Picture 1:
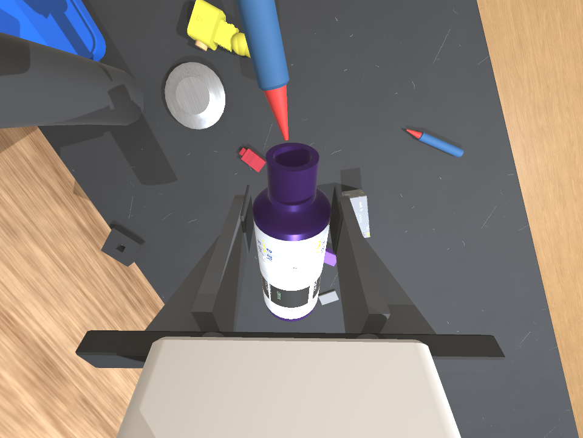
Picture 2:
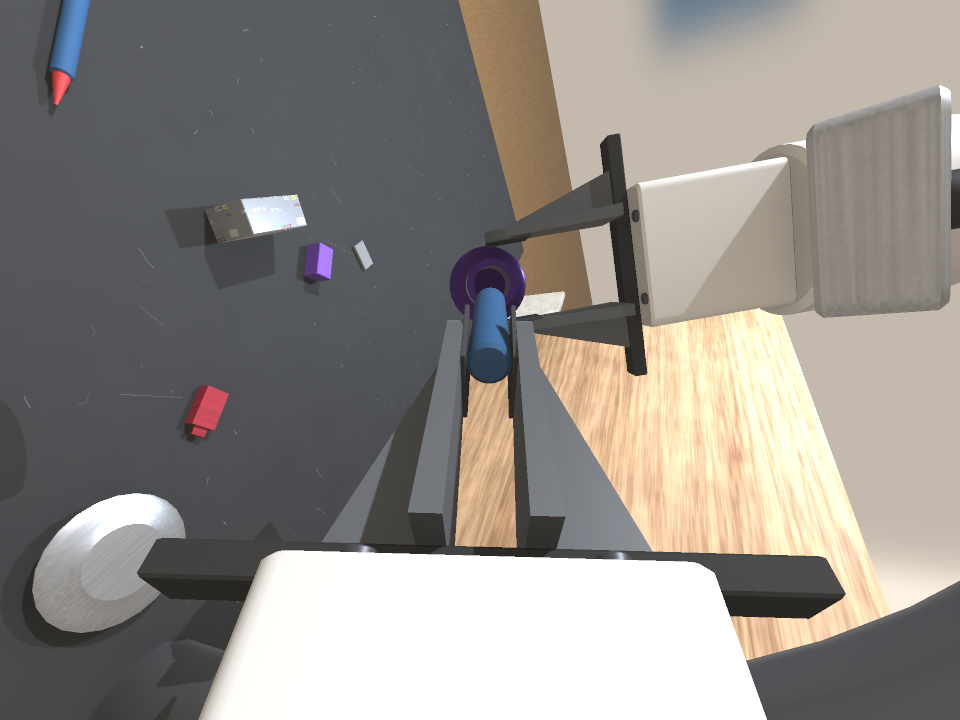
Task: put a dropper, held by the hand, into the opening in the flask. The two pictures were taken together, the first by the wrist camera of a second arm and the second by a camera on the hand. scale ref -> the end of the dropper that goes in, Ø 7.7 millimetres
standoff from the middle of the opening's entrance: 6 mm
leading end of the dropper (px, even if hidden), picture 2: (490, 290)
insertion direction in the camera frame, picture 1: [-0.01, 0.70, 0.71]
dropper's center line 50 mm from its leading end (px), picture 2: (489, 330)
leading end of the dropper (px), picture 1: (286, 139)
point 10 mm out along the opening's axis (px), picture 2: (494, 283)
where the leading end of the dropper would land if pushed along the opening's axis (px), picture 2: (489, 290)
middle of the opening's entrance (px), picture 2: (492, 284)
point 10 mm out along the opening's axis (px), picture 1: (292, 130)
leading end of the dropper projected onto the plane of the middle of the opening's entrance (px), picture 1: (286, 153)
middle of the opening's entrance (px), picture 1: (292, 156)
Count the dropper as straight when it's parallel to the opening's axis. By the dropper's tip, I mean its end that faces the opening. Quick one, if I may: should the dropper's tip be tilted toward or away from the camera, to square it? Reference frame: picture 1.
Away
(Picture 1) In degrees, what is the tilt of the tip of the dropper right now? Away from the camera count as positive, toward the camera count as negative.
-7°
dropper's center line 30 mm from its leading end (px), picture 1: (264, 40)
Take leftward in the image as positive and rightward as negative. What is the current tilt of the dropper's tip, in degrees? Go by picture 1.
-12°
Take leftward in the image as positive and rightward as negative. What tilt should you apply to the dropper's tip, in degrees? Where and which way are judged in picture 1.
12°
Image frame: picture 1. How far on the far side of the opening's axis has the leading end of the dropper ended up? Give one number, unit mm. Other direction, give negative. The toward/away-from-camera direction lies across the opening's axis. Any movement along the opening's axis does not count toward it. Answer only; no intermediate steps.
2
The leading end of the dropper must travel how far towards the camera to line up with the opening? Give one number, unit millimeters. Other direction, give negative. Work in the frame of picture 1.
2
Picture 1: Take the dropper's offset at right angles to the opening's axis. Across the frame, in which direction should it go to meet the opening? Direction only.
right
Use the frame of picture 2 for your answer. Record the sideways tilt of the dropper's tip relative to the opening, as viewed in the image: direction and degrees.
Right, 4°
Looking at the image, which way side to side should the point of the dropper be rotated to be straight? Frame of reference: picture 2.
Left
